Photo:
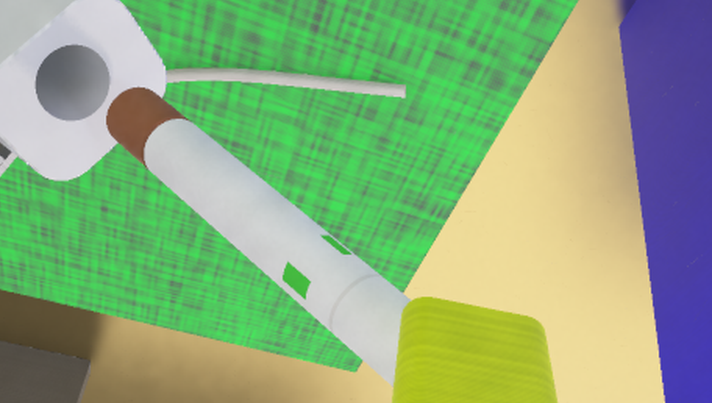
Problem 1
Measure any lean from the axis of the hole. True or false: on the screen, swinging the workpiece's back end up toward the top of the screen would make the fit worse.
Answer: False
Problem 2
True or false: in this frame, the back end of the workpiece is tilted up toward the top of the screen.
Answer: False
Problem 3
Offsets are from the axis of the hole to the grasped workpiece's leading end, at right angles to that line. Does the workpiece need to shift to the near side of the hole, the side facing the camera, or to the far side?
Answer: near
